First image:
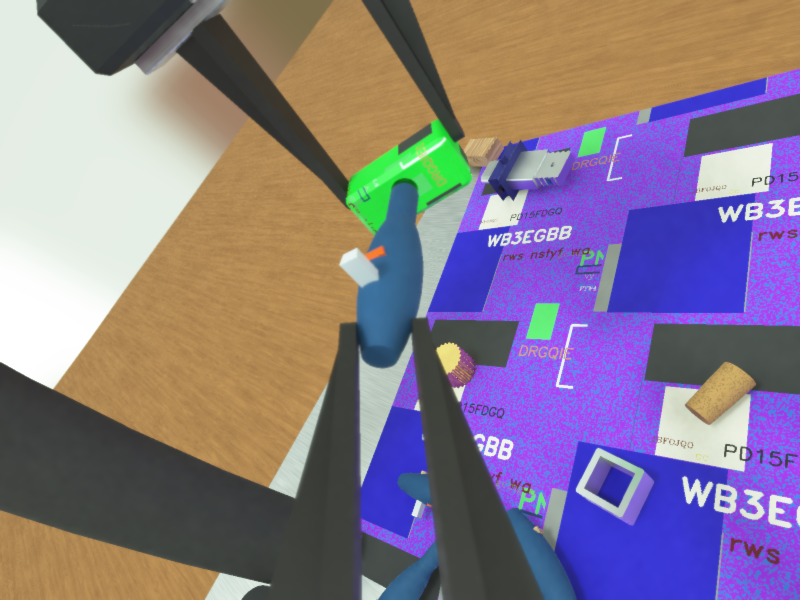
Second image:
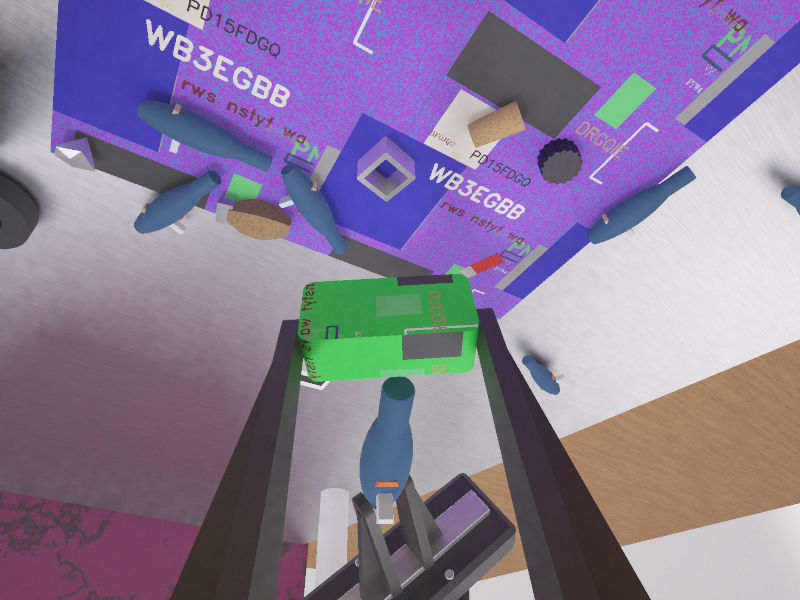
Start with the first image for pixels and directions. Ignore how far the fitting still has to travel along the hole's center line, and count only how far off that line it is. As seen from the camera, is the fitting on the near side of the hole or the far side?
near
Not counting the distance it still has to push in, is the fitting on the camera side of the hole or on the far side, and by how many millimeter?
On the camera side, 4.6 mm.
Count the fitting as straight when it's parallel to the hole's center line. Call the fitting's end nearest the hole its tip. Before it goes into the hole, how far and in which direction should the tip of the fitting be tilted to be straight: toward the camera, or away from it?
5° away from the camera
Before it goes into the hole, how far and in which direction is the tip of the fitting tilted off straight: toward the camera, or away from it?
5° toward the camera
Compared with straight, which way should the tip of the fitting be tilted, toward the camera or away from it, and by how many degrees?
Away from the camera, 5°
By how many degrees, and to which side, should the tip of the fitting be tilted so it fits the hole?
6° to the left
